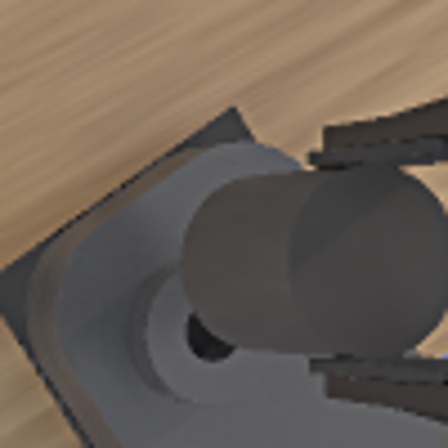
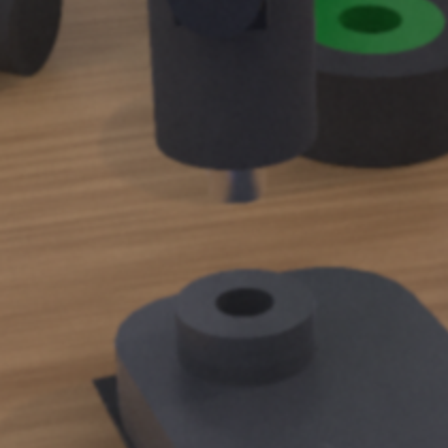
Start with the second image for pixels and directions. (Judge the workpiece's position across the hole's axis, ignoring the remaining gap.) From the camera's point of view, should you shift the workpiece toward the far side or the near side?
The near side

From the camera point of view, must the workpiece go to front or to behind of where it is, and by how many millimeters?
To front, 7.5 mm
